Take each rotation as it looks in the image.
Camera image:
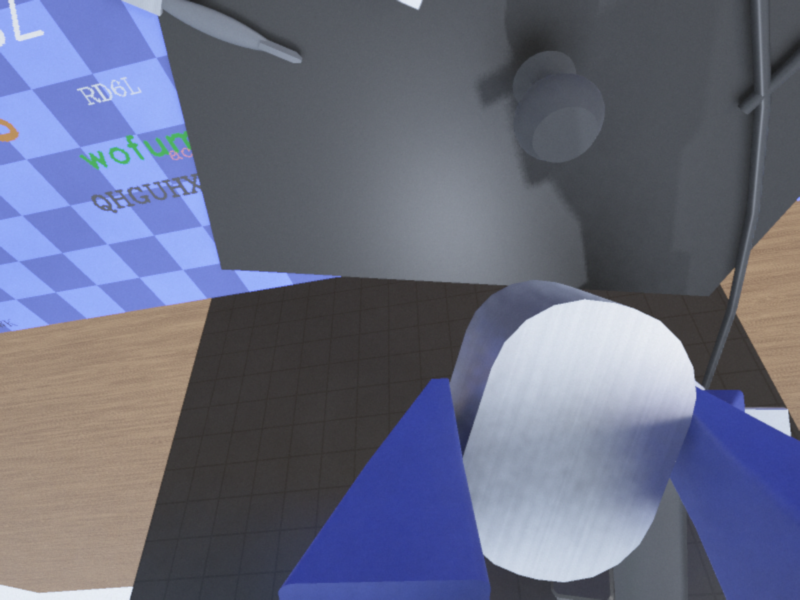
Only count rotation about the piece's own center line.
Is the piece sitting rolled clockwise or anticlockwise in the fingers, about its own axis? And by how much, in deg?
17.0° clockwise
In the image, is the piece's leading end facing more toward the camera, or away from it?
away
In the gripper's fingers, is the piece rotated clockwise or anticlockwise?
clockwise
